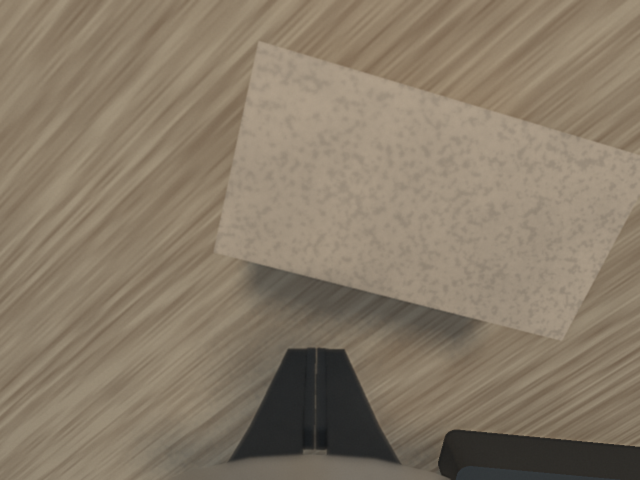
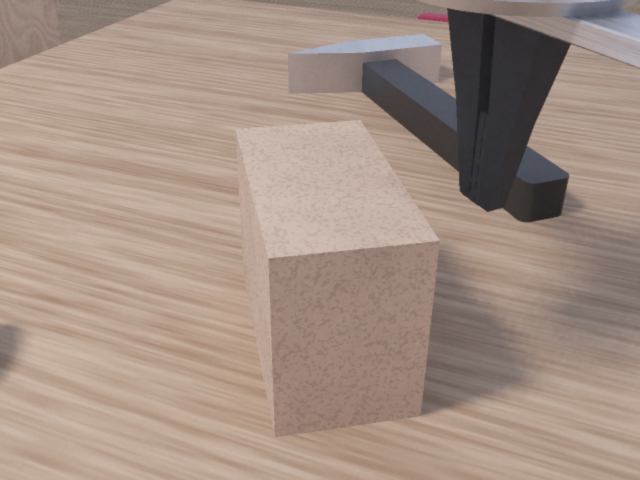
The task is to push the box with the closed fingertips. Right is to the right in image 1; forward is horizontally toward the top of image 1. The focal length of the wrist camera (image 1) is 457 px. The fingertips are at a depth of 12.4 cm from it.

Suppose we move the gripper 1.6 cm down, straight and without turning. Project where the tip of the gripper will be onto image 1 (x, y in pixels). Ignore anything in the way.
[316, 325]

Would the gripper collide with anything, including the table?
No.
